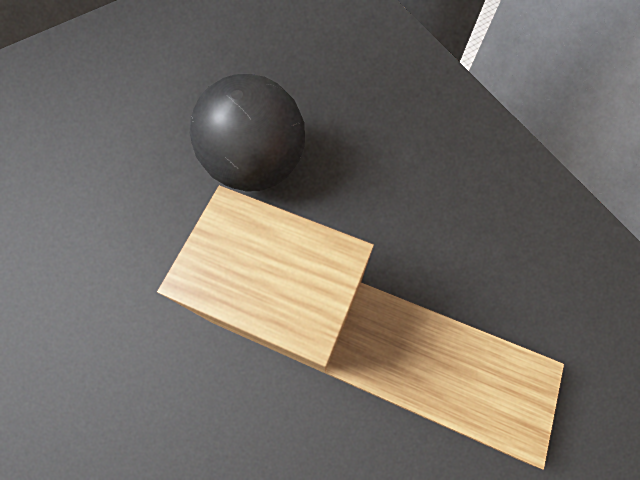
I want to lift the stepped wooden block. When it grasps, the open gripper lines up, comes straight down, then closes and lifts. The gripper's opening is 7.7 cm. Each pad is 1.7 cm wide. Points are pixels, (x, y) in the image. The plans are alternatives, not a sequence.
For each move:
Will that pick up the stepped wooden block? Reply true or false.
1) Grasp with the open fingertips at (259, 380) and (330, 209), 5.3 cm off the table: true
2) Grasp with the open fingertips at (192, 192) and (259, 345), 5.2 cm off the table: false
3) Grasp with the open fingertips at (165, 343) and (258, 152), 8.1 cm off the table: false
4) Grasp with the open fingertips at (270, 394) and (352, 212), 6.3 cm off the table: true
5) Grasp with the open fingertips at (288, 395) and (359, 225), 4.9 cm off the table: true
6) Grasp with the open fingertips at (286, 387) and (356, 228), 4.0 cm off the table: true
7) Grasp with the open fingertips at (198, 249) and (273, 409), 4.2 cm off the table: false
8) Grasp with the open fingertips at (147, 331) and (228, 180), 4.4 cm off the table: false
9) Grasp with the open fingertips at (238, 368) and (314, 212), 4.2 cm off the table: true
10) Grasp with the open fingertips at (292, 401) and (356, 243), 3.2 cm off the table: true
